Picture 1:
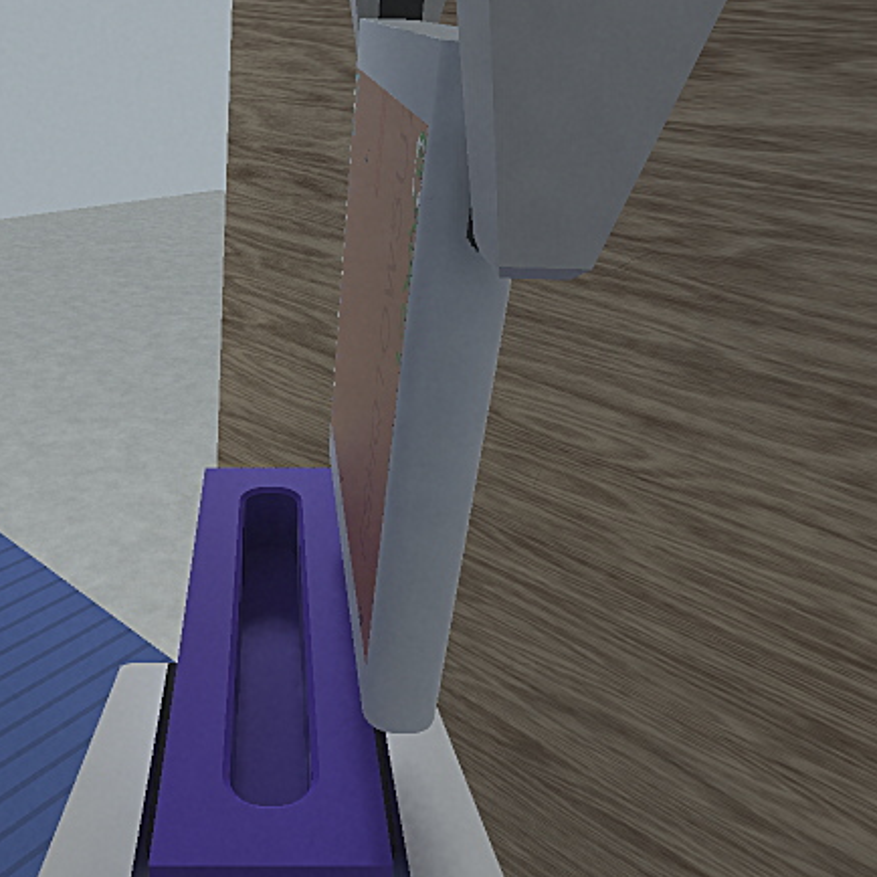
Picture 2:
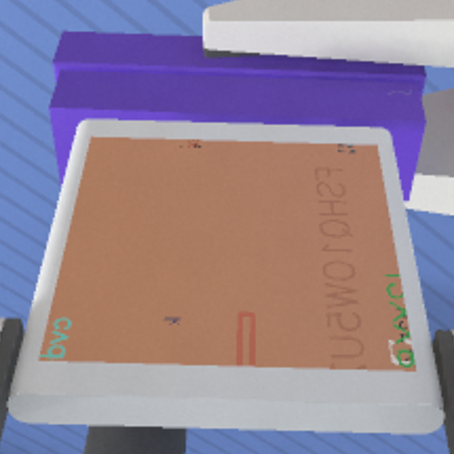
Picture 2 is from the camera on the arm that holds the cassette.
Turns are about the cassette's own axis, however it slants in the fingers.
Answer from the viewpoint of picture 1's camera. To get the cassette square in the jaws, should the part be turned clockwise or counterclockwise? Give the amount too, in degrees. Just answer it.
0°
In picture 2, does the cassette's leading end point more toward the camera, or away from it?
away
